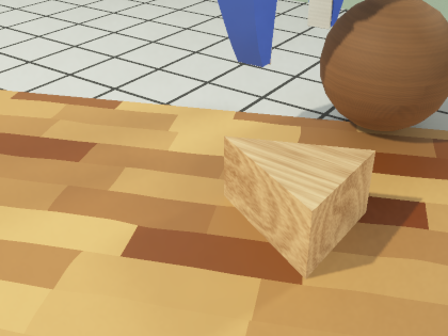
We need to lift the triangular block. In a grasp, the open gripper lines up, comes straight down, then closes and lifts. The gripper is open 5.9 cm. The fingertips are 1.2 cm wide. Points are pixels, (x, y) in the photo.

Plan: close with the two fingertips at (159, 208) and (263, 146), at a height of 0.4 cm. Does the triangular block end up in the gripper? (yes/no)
no
